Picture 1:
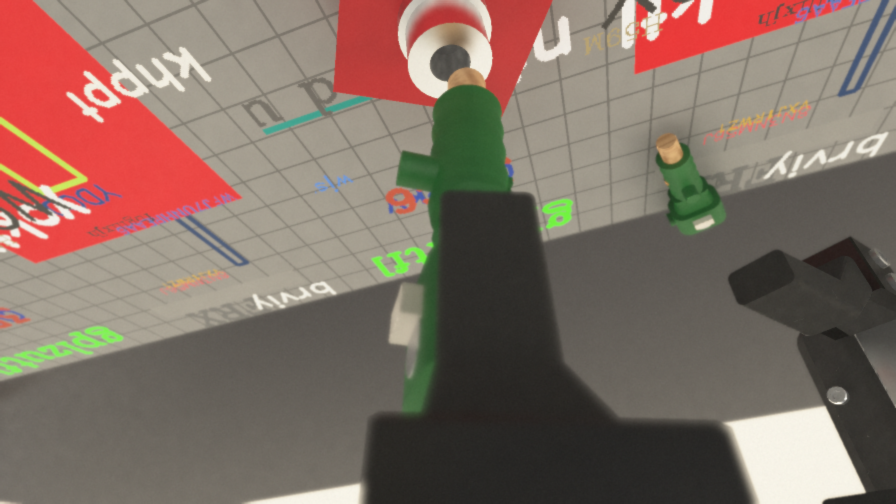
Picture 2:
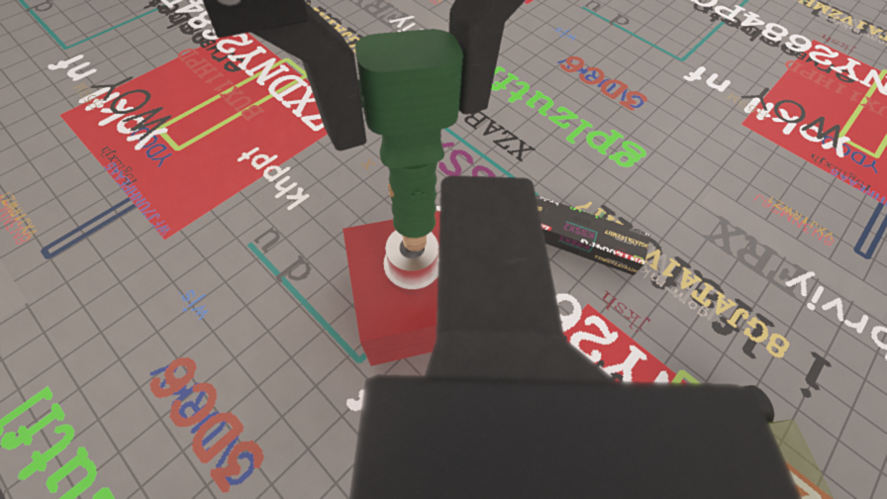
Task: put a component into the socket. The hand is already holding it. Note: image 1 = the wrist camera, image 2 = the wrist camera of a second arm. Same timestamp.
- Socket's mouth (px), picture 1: (450, 63)
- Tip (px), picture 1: (466, 84)
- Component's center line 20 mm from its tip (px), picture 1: (467, 133)
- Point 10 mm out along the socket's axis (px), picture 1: (454, 86)
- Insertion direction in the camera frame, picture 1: [-0.10, -0.81, 0.58]
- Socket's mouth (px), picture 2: (412, 247)
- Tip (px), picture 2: (415, 242)
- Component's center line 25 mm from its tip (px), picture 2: (413, 200)
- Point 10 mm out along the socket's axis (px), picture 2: (411, 235)
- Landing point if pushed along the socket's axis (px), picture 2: (415, 253)
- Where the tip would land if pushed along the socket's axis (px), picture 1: (462, 63)
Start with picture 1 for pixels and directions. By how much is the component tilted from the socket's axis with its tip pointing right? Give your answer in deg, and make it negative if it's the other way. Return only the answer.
6
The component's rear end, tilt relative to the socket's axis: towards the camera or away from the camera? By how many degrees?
5° towards
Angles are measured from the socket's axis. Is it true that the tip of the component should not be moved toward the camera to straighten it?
No
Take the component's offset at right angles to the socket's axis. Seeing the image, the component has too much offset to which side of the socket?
The right
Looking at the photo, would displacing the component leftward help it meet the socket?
Yes
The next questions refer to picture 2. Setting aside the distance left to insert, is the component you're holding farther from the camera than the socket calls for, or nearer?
Nearer
